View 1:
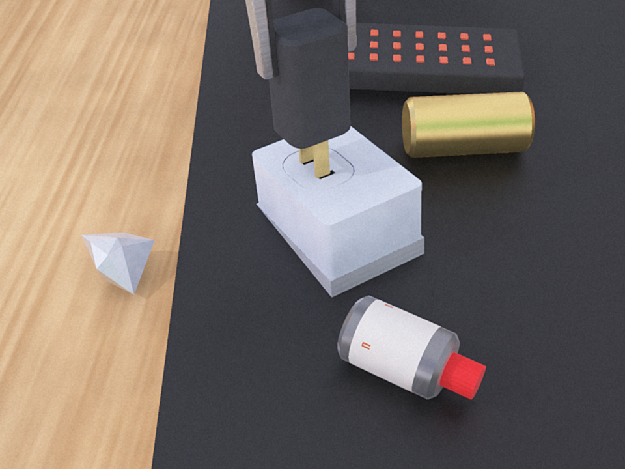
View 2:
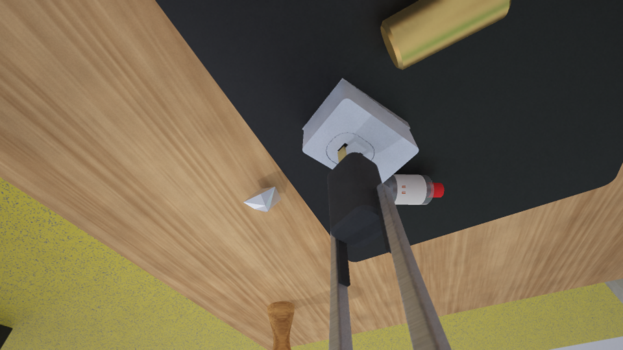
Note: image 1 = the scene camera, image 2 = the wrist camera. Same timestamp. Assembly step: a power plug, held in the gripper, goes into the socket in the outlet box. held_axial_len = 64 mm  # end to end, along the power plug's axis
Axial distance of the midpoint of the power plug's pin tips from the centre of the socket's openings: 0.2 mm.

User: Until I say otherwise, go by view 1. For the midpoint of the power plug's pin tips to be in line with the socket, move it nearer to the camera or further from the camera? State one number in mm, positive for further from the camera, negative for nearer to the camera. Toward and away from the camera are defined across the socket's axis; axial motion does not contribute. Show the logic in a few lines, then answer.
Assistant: View 1: tip at [314, 168], socket at [318, 167]
View 2: tip at [348, 154], socket at [350, 152]
Let g be the gap along the axis, d the offset away from view 1's camera, and s the offset to the right in view 1
s ≈ -1.4 mm
In view 1 it looks -0.3 mm out along the axis: 0.82 g + 0.57 d = -0.3
In view 2 it looks 1.0 mm out along the axis: 0.58 g - 0.79 d - 0.2 s = 1.0
Solving: g = 0.2 mm, d = -0.8 mm
So: 0.8
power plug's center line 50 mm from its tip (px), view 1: [307, 58]
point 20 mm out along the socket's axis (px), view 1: [314, 126]
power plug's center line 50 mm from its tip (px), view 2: [358, 209]
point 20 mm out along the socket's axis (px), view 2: [353, 171]
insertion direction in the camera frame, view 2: [0.02, -0.63, 0.78]
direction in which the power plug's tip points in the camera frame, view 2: [0.00, -0.62, 0.78]
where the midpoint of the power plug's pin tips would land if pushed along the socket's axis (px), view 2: [348, 154]
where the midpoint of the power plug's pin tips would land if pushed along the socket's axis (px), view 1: [314, 168]
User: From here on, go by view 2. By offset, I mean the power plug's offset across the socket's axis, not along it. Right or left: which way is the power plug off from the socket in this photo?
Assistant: It's off to the left.
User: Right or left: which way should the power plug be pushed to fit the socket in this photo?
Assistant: It should be pushed to the right.
